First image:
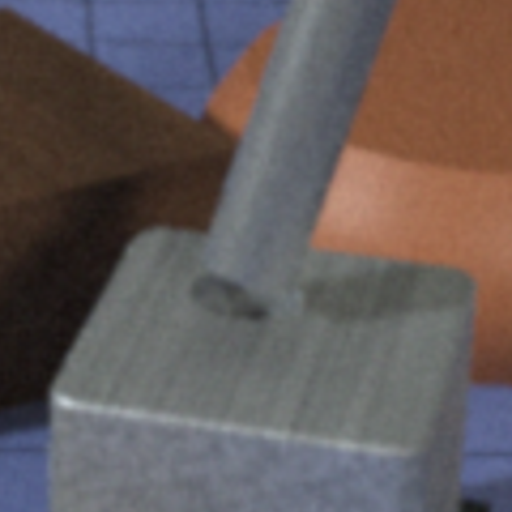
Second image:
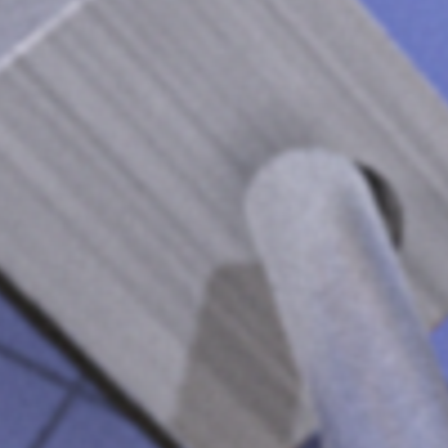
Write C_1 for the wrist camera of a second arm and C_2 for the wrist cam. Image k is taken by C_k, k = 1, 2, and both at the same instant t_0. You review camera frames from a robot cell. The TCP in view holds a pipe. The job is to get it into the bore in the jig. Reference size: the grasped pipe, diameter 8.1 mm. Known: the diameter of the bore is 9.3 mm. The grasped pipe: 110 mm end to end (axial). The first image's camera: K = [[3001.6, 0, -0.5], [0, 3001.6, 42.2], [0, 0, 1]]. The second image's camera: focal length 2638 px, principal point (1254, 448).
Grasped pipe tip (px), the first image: (247, 272)
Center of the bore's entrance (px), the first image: (245, 293)
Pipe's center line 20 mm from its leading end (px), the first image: (326, 48)
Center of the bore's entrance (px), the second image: (338, 224)
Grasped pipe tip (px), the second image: (307, 201)
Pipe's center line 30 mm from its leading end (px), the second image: (392, 429)
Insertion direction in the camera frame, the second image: [-0.53, -0.25, 0.81]
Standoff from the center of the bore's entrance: 4 mm
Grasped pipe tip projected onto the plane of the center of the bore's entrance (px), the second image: (294, 192)
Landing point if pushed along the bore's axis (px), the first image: (245, 314)

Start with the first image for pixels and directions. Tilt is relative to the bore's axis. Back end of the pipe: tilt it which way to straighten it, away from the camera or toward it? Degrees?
Toward the camera, 9°

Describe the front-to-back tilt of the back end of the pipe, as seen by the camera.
Leaning away from the camera

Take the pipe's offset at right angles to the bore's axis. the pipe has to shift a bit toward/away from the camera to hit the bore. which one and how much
away, 4 mm

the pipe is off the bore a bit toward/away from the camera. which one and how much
toward, 4 mm
